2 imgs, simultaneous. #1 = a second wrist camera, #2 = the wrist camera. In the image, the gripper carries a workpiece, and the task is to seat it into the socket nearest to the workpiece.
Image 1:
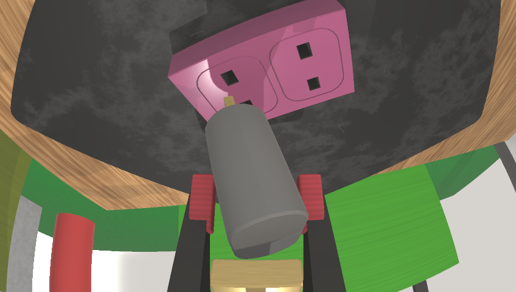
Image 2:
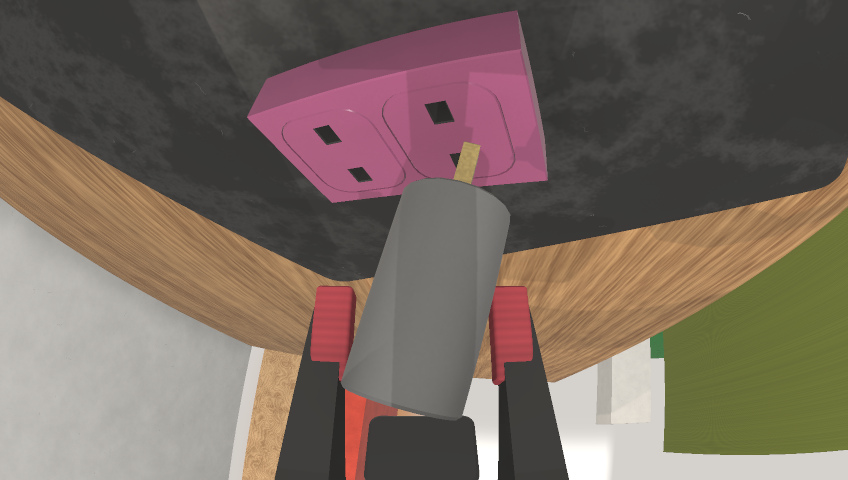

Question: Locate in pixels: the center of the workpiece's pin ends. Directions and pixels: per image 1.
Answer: (230, 119)
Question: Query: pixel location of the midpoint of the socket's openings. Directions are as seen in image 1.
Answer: (239, 93)
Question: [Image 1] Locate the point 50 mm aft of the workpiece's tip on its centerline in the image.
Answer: (260, 215)
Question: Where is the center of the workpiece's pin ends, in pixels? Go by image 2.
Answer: (467, 172)
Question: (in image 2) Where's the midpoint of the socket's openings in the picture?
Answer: (451, 138)
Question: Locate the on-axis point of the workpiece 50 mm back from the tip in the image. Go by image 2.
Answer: (415, 359)
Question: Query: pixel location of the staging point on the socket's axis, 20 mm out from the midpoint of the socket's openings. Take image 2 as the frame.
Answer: (446, 195)
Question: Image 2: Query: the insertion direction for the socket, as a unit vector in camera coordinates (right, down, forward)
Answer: [0.12, -0.89, 0.43]
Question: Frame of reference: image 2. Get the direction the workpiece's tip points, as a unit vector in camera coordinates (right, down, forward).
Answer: [0.27, -0.90, 0.33]
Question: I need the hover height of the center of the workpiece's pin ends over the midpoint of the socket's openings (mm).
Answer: 14 mm
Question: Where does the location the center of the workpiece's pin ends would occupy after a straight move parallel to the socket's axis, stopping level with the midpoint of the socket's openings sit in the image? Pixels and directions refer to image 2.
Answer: (470, 133)
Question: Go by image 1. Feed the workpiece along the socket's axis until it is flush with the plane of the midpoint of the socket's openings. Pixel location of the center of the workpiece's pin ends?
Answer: (229, 98)
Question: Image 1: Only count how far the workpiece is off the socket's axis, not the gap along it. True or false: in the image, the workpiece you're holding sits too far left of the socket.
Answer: True
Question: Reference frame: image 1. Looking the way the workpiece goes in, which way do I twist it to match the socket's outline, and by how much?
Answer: Counterclockwise, 21°
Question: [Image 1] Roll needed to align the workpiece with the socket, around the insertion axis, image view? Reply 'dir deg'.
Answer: ccw 21
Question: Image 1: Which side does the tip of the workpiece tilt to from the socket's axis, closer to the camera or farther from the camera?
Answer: farther
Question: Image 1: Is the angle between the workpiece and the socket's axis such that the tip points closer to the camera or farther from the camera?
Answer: farther
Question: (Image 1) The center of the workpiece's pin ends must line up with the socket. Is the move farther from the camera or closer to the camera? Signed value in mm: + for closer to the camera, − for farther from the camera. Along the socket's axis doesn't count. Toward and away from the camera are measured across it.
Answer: 3
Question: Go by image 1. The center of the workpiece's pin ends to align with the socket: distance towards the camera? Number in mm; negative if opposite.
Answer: 3
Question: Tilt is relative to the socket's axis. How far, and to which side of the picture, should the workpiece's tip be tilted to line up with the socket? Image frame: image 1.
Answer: 9° to the right
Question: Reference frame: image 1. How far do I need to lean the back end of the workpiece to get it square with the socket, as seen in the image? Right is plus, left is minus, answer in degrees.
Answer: -9°
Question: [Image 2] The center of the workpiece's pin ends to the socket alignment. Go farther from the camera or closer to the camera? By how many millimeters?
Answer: farther, 3 mm
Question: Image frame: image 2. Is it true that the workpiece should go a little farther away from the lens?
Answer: Yes
